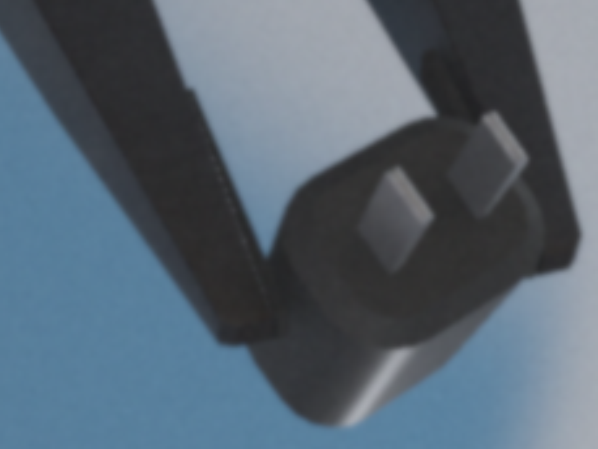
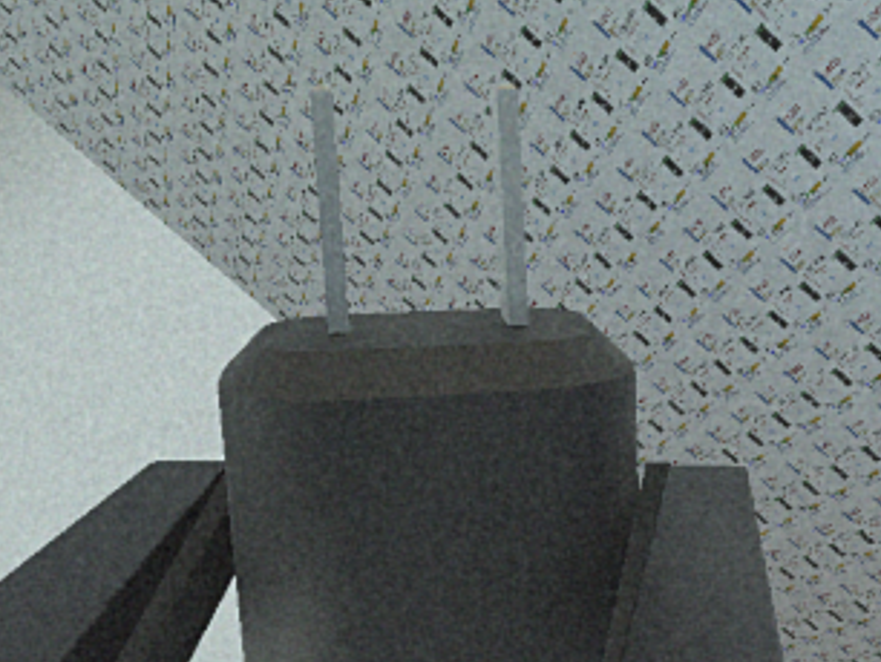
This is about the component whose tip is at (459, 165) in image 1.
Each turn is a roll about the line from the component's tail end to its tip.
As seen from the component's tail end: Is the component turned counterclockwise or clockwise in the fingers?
Clockwise
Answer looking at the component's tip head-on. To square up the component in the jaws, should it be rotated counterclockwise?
No
